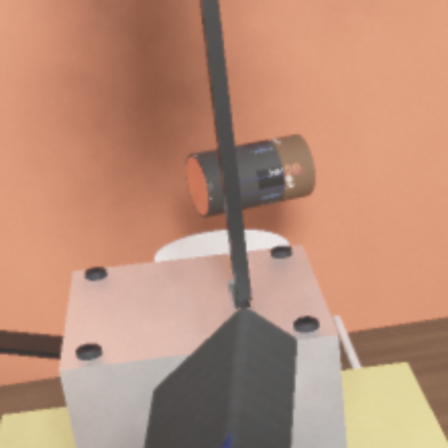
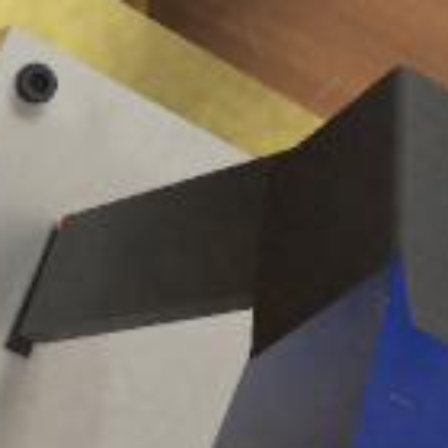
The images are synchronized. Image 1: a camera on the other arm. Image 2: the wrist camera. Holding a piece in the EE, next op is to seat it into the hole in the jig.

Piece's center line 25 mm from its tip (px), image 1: [228, 169]
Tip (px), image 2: [51, 280]
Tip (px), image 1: [241, 285]
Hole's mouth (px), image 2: [43, 292]
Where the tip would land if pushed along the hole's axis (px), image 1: [243, 295]
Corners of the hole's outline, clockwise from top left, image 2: [56, 226], [79, 237], [31, 358], [7, 348]
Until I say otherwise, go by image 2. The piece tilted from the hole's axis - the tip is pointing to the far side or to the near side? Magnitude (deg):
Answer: 1.5° to the near side
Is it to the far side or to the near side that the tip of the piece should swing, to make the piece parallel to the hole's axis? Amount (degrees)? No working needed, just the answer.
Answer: 1.5° to the far side
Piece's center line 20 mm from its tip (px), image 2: [128, 261]
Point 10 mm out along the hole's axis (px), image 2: [78, 289]
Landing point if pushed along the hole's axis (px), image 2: [43, 280]
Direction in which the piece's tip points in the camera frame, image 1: [0.04, 0.82, 0.57]
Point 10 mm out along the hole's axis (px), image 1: [234, 248]
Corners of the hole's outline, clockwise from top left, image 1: [229, 281], [244, 279], [251, 306], [235, 308]
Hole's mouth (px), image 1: [240, 293]
